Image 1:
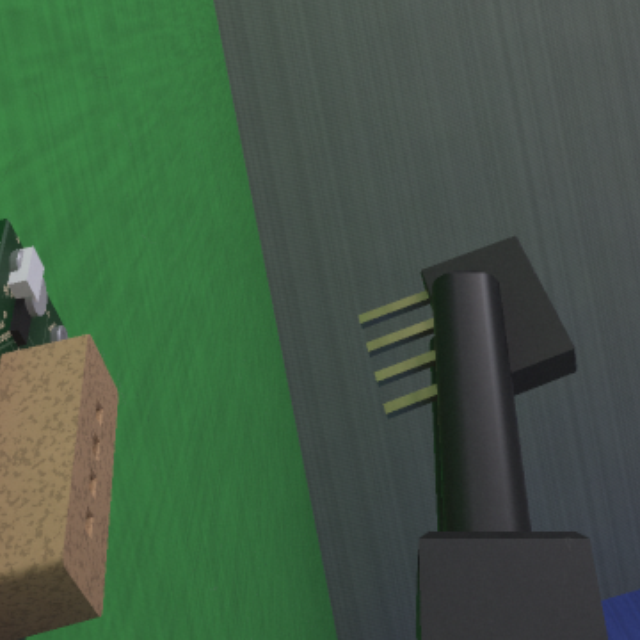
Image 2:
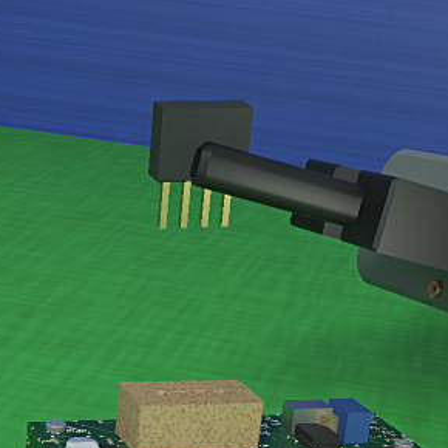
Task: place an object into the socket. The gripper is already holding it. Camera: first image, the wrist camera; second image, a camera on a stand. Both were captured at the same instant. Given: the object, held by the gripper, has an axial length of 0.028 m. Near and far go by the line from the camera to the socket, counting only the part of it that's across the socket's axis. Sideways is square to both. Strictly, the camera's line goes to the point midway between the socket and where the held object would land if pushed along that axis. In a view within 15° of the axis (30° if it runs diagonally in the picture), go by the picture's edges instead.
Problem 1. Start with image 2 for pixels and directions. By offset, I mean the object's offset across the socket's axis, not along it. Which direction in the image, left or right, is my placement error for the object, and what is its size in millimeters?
Left, 4.3 mm
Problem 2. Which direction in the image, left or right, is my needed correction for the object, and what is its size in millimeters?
Right, 4.3 mm
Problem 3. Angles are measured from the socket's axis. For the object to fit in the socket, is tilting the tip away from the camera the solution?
No
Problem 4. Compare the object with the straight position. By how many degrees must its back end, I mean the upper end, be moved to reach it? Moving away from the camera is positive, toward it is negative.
+7°
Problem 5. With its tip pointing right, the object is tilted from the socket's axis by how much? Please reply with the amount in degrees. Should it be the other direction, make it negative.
1
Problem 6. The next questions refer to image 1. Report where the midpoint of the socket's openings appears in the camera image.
x=94, y=464
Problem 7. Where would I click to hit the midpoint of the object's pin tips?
x=372, y=364
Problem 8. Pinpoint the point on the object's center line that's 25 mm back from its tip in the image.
x=526, y=306
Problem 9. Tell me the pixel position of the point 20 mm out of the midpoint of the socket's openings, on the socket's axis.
x=237, y=428
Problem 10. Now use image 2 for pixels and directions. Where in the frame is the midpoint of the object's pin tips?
x=192, y=226
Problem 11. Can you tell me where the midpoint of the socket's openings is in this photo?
x=191, y=392
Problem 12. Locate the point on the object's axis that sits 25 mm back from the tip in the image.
x=202, y=118
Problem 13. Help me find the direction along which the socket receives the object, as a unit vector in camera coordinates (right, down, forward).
[-0.10, 0.93, 0.35]
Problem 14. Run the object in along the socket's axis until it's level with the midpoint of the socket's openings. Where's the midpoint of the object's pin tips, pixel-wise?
x=173, y=392
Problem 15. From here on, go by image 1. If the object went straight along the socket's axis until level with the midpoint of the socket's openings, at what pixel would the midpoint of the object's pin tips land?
x=97, y=432
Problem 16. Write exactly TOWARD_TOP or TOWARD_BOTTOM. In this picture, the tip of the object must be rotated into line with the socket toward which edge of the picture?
TOWARD_TOP
